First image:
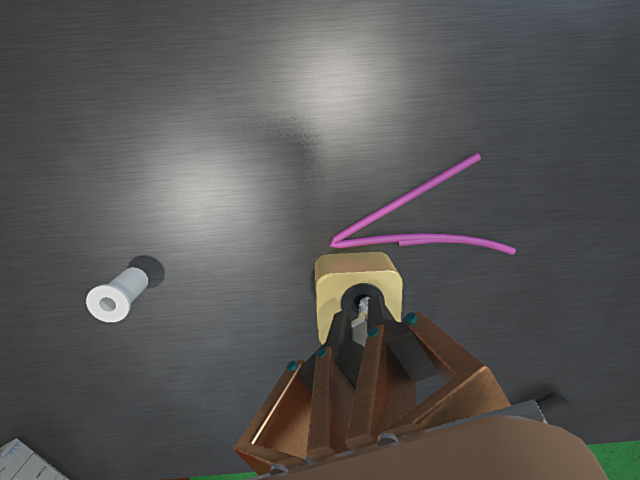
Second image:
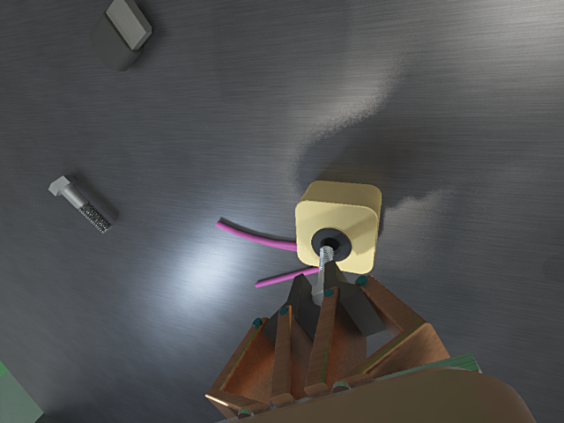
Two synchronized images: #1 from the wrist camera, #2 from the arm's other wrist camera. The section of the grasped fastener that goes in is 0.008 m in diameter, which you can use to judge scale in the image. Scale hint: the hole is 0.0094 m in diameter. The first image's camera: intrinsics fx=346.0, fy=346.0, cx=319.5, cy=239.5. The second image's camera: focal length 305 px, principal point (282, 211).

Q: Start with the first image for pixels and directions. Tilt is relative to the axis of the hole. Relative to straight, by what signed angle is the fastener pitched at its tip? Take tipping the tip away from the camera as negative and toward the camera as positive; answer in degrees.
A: -10°

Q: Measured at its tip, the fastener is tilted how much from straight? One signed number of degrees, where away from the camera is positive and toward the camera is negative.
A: +10°

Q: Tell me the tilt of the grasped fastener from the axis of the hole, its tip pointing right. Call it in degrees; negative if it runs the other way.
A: +8
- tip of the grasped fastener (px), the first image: (367, 304)
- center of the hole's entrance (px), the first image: (362, 304)
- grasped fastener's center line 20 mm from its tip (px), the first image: (366, 319)
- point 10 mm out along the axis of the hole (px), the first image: (365, 313)
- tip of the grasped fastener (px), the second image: (326, 250)
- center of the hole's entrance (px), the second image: (330, 246)
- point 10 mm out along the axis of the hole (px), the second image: (327, 256)
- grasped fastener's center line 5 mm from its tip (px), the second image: (326, 256)
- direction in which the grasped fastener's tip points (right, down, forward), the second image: [0.15, -0.60, 0.78]
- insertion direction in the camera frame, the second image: [0.34, -0.48, 0.81]
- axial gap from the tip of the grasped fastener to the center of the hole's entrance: 2.9 mm
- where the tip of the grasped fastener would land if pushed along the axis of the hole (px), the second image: (327, 247)
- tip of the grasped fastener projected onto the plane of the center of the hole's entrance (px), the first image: (366, 301)

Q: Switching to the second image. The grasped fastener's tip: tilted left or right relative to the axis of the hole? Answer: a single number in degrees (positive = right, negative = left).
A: -12
